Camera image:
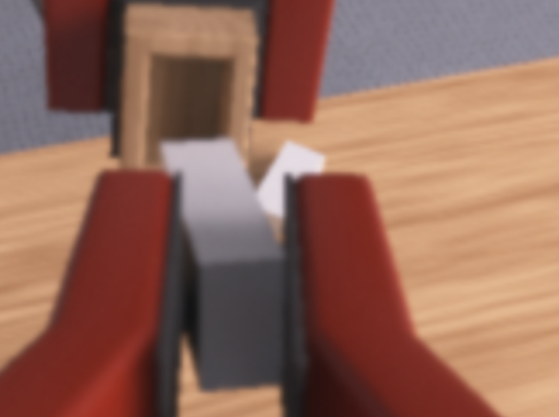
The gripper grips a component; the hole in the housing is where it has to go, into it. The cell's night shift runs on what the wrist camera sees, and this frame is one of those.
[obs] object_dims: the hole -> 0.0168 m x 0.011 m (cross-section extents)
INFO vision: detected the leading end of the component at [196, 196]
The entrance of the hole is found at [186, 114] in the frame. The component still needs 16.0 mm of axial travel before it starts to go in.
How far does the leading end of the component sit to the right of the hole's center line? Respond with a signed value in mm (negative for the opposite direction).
1

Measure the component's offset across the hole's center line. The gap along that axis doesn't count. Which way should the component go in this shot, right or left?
It should go left.

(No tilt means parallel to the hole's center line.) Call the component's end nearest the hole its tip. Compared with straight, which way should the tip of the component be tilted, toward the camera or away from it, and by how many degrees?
Toward the camera, 4°

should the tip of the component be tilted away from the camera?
no

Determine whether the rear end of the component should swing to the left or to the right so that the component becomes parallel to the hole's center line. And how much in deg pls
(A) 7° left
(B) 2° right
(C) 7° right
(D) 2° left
A

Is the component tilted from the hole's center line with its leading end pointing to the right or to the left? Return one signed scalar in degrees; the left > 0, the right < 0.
7

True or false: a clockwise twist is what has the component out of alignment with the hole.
False

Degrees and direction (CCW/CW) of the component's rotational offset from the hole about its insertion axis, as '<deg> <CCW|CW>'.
3 CCW

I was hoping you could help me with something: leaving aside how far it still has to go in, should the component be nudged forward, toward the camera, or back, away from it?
forward

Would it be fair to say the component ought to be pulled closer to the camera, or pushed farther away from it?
pulled
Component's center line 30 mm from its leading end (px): [235, 305]
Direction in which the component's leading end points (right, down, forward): [-0.16, -0.23, 0.96]
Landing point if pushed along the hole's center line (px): [193, 142]
